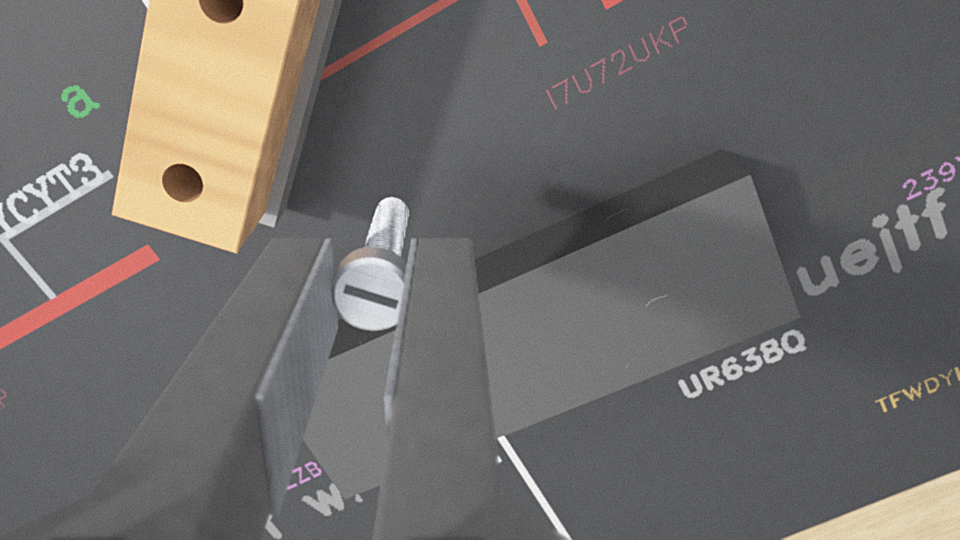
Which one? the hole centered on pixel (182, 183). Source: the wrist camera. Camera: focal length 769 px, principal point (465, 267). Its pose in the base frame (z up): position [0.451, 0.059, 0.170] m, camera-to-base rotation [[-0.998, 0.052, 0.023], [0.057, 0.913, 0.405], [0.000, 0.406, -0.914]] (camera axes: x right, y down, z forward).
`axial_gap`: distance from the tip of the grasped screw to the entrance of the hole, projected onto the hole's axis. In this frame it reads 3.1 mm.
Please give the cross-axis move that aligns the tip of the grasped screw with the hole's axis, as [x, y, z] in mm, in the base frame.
[38.3, -6.7, 0.0]

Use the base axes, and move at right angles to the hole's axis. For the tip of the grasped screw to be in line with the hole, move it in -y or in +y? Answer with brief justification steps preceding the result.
Move right ≈ -38.6 mm, along [-1.00, 0.06, 0.00]
Move down in the image ≈ -4.5 mm, along [0.06, 1.00, 0.00]
y: -38.6 × 0.06 + -4.5 × 1.0 = -6.8 mm
Answer: -y

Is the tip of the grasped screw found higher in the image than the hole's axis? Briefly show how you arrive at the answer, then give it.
Tip at (392, 212), hole at (182, 183)
Gap along the axis ≈ 3.1 mm
Pushed straight in, it lands at (394, 206)
Its miss has a component of 23.2 px down in the image
Scale that way ≈ 5.19 px/mm
Offset = 23.2 / 5.19 = 4.5 mm
Answer: No

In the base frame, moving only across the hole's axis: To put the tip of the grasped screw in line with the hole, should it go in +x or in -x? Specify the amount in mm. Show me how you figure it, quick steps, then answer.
Move right ≈ -38.6 mm, along [-1.00, 0.06, 0.00]
Move down in the image ≈ -4.5 mm, along [0.06, 1.00, 0.00]
x: -38.6 × -1.0 + -4.5 × 0.06 = 38.3 mm
Answer: +x, 38.3 mm

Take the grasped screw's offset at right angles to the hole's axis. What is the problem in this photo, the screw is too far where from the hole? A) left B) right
B

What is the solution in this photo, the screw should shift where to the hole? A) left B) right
A

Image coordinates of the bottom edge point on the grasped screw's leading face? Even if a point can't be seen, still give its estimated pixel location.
(393, 226)

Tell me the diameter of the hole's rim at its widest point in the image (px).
43 px

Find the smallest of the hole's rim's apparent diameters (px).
37 px

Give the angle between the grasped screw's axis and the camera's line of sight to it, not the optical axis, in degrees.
21°

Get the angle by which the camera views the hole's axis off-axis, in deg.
27°
